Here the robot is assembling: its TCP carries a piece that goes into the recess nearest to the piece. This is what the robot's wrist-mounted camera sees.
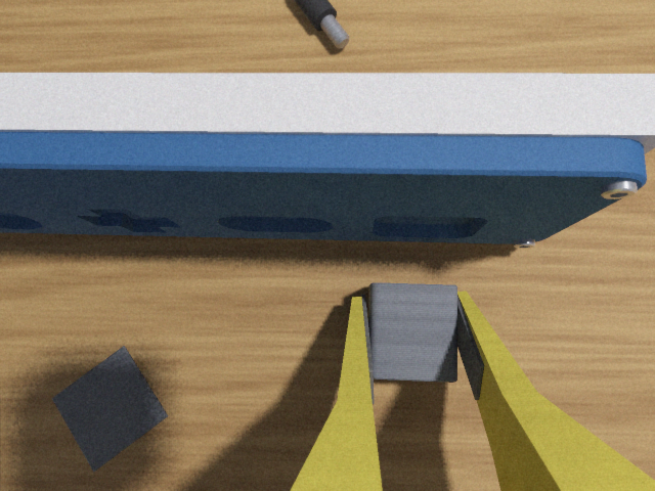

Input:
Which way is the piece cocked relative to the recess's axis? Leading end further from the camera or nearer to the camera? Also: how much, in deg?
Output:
nearer, 5 deg
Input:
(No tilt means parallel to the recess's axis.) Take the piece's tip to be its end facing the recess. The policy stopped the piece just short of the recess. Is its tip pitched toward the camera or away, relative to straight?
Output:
Its tip is pitched toward the camera.
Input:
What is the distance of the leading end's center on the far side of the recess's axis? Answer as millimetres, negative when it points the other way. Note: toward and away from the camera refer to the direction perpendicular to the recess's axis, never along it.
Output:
+11
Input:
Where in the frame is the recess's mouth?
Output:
(426, 228)
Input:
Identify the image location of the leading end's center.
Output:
(410, 284)
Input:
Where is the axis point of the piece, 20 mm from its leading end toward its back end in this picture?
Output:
(409, 357)
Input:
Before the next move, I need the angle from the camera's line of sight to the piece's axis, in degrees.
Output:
88 deg
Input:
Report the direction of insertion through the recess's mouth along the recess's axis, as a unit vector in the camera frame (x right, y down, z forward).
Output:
[0.03, -0.98, 0.20]
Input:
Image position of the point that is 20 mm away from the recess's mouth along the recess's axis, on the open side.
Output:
(427, 304)
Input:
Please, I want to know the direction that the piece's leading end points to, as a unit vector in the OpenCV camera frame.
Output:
[0.03, -0.99, 0.11]
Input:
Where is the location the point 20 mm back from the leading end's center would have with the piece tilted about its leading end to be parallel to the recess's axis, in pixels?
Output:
(410, 357)
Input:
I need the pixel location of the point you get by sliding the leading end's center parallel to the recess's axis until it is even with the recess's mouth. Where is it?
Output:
(410, 237)
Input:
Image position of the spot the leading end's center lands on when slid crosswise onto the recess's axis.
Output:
(426, 279)
